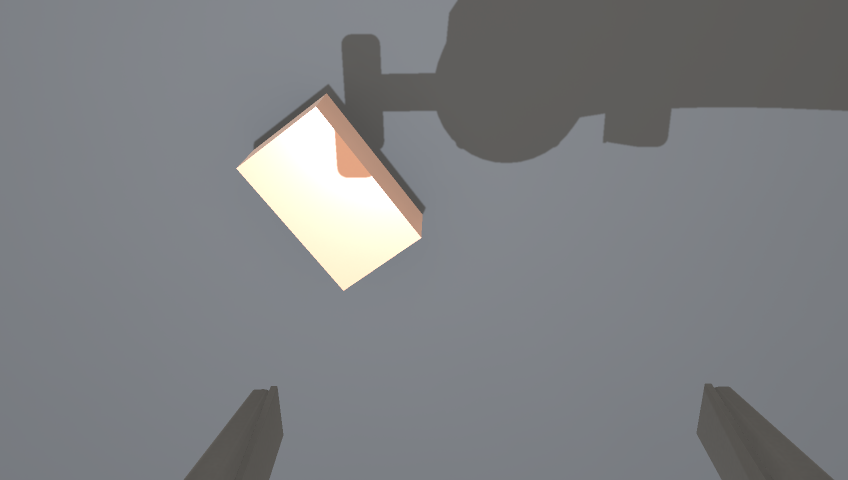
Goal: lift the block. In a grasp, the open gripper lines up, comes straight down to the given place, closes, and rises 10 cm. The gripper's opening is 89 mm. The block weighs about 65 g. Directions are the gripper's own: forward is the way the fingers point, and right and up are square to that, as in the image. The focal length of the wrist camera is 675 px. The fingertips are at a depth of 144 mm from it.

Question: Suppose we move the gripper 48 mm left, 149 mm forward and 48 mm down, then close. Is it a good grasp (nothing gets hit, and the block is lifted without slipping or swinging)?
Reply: No
